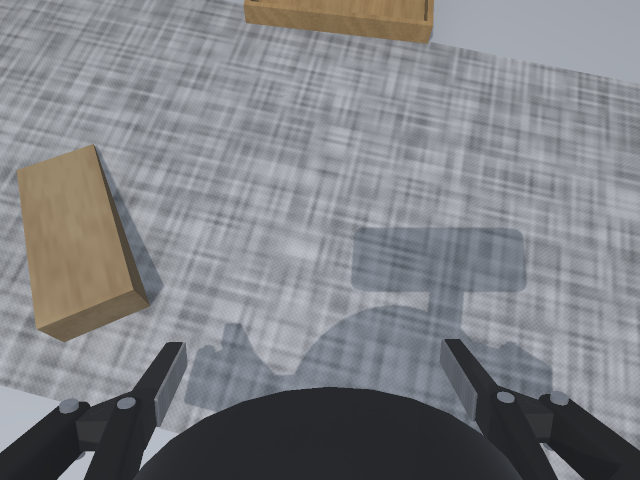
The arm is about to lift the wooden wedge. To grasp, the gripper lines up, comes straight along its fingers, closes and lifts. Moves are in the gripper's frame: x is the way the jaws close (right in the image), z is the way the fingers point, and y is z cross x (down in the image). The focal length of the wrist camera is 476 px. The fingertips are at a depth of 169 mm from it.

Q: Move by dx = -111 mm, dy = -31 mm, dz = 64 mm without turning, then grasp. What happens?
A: It slips out as the fingers close.
